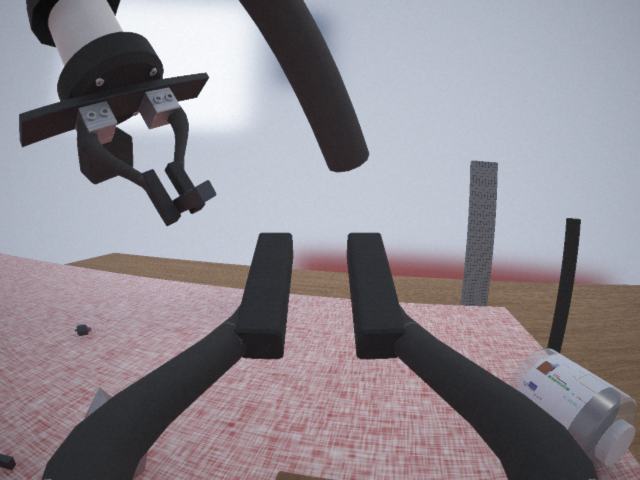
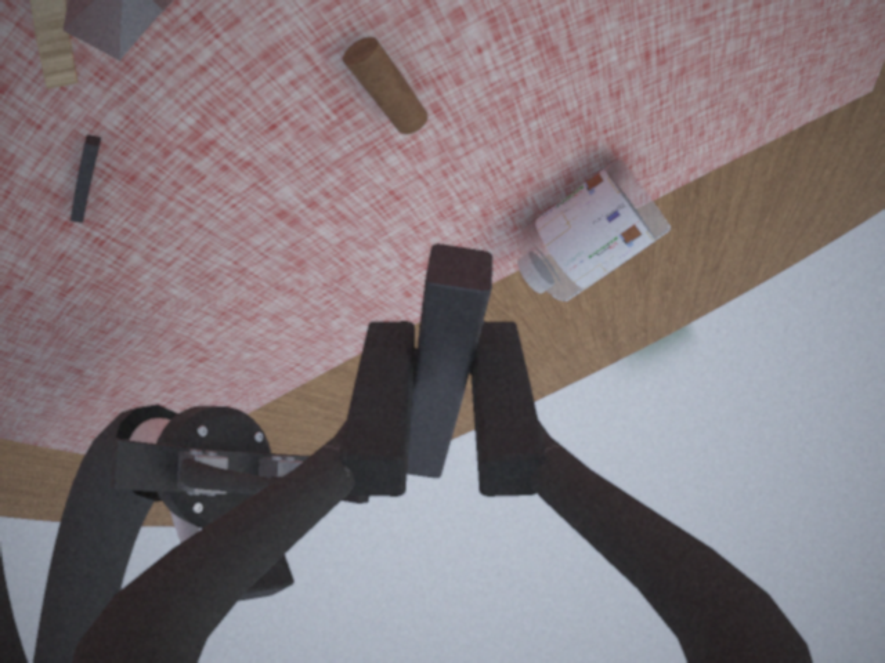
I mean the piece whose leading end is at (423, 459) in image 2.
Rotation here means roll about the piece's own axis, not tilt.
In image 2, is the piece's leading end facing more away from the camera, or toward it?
Away
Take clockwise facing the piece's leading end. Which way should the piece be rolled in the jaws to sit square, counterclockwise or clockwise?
Clockwise
